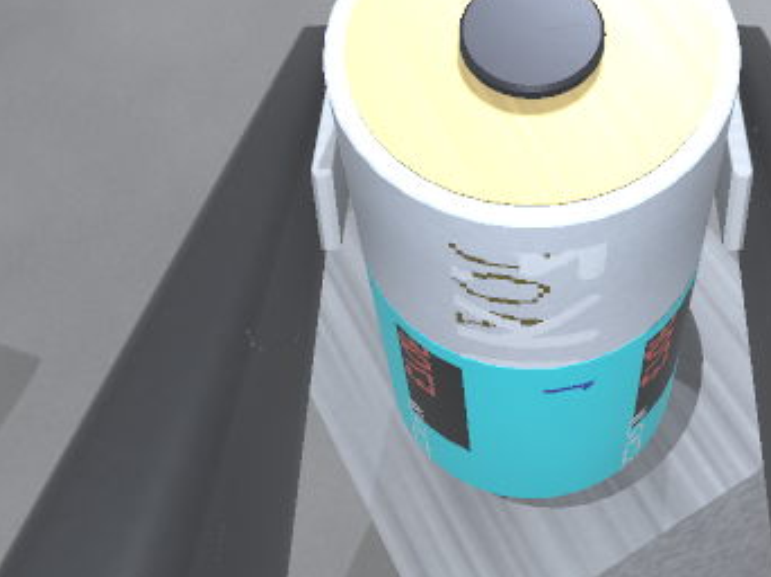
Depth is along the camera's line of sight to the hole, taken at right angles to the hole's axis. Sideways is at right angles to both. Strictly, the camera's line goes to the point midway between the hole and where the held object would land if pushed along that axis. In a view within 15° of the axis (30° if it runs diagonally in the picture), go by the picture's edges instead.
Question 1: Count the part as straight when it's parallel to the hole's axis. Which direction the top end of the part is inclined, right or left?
It is inclined to the right.

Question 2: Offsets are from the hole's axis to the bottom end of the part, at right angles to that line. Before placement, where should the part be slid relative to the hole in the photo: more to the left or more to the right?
It should be slid more to the right.

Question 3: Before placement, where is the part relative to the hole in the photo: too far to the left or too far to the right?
It's too far to the left.

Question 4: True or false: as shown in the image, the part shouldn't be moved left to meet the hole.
True
